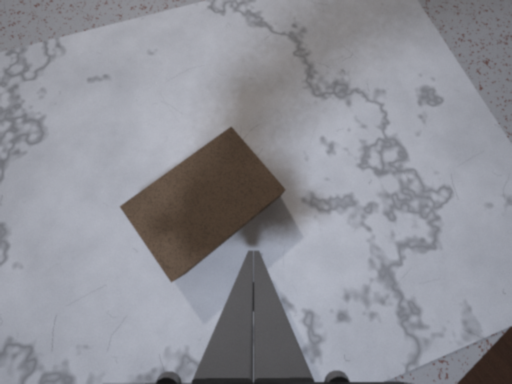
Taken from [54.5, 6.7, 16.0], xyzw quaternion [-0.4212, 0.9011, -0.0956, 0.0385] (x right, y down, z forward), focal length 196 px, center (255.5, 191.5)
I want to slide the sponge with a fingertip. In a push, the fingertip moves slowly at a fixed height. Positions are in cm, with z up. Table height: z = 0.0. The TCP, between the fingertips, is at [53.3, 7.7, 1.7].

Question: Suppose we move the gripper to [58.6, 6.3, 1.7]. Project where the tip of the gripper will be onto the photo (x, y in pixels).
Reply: [222, 186]

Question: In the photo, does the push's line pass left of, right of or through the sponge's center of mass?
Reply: Right of it

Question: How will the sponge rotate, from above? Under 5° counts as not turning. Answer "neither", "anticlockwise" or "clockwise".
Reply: anticlockwise
